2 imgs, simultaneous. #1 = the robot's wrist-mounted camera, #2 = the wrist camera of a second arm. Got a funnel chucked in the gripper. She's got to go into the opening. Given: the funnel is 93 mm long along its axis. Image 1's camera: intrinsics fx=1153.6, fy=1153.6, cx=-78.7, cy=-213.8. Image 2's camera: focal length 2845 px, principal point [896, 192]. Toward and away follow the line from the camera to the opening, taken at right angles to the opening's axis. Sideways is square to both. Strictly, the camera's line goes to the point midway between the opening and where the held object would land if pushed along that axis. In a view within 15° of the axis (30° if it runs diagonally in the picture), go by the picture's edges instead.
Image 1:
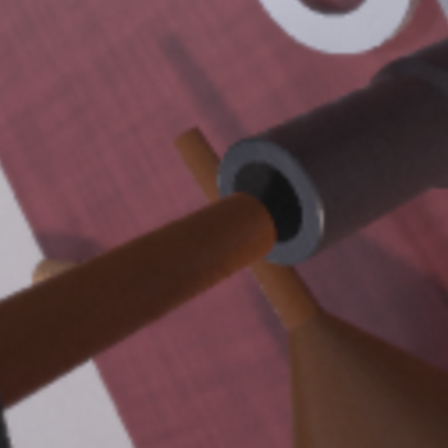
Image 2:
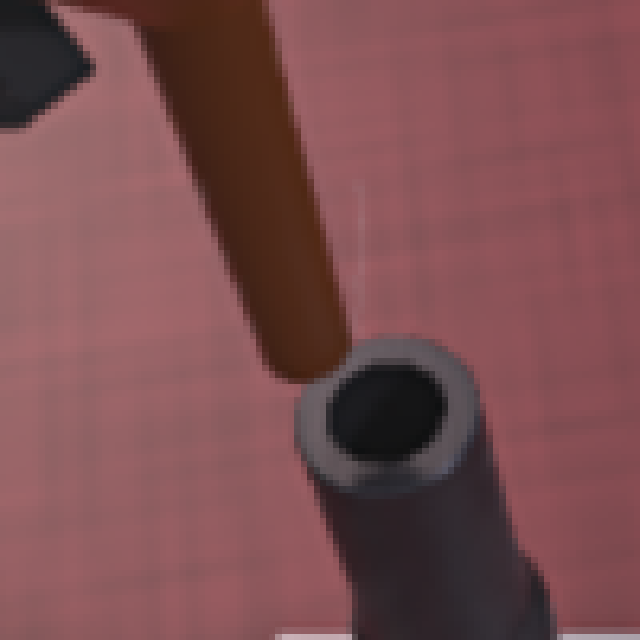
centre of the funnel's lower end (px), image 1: [248, 224]
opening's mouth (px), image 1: [266, 202]
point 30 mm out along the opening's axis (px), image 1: [114, 278]
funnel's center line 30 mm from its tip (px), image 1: [79, 312]
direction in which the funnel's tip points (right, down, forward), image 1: [0.79, -0.09, 0.61]
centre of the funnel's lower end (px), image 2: [306, 345]
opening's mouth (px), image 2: [386, 412]
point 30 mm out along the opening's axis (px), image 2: [327, 224]
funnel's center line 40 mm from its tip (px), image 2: [215, 61]
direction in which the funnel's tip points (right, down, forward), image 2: [0.00, 0.58, 0.81]
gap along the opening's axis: 10.7 mm
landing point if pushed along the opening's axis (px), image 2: [327, 407]
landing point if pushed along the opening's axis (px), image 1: [298, 198]
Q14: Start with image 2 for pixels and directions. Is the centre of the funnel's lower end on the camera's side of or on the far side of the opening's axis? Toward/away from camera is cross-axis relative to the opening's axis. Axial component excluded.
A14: far side
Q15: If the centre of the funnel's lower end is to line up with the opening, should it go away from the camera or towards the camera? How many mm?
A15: towards, 2.4 mm
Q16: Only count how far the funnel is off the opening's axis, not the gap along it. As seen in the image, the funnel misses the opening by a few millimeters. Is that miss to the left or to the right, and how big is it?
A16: To the left, 4.8 mm
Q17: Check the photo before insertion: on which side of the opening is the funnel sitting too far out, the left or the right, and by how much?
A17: The left, 4.8 mm
